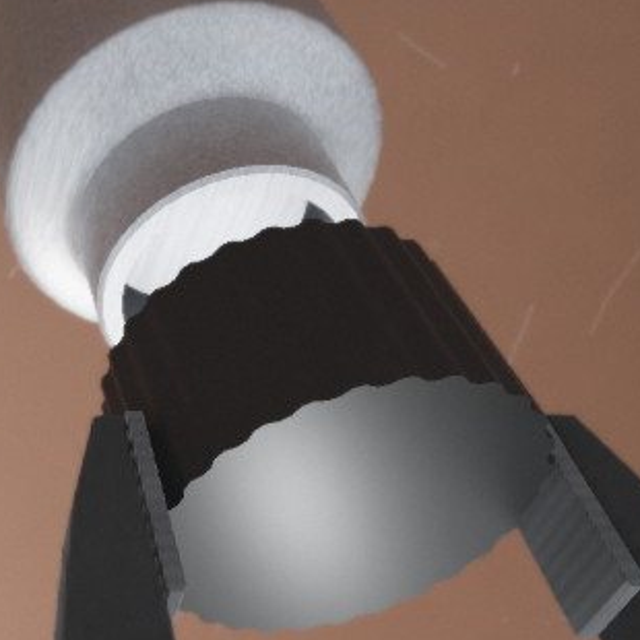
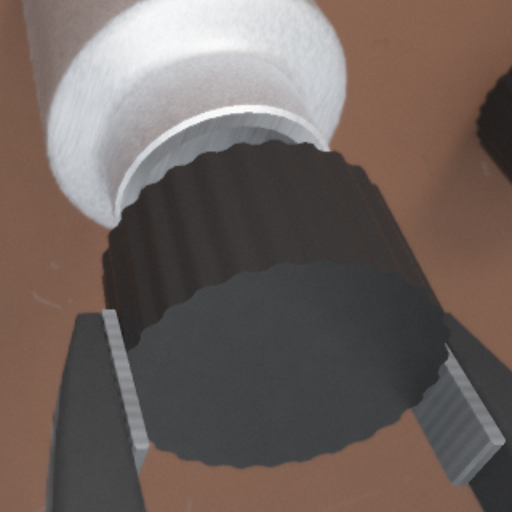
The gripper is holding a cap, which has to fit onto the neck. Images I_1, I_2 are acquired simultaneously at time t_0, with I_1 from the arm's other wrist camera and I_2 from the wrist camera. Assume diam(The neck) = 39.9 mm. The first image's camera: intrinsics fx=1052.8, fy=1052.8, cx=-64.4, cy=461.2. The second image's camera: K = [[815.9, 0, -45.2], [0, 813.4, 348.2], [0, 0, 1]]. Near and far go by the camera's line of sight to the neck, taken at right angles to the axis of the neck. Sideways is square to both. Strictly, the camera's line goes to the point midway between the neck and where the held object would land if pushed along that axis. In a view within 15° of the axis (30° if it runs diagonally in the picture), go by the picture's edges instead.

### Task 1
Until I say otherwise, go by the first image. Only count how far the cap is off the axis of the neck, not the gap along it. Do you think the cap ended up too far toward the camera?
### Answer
No
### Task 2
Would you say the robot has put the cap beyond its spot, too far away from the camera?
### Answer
Yes
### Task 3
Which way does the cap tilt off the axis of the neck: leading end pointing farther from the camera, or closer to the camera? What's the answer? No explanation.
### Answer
Closer
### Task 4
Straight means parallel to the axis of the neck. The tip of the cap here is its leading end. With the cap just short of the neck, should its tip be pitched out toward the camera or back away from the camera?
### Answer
Back away from the camera
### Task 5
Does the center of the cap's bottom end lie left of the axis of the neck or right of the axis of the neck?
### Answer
Right
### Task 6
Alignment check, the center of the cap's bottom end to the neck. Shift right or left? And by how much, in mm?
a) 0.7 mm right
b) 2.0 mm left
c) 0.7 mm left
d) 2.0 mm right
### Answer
c
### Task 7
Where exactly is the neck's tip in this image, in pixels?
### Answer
(232, 287)
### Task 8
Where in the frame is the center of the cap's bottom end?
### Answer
(270, 363)
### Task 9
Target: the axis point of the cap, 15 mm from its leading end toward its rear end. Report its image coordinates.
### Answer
(310, 443)
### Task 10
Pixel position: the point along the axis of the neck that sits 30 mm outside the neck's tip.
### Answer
(294, 435)
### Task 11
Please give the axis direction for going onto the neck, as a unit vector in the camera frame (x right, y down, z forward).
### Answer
[-0.07, -0.74, 0.67]
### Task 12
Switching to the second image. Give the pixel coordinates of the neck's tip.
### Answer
(222, 202)
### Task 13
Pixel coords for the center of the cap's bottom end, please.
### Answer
(239, 257)
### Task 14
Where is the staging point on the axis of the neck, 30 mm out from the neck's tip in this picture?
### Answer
(266, 316)
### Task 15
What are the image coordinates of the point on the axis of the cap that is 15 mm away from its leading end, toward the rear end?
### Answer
(258, 318)
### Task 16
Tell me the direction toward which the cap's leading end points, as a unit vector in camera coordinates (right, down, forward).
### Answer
[0.03, -0.73, 0.68]
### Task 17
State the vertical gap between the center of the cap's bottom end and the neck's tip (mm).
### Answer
16.0
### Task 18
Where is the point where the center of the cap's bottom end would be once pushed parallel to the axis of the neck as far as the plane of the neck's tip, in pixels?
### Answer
(217, 200)
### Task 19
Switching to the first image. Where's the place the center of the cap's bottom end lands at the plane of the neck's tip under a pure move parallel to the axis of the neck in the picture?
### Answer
(239, 290)
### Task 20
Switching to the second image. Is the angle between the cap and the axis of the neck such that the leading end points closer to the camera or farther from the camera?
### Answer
Farther
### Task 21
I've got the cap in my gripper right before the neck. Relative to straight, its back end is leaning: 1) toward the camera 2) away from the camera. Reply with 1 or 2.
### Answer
1
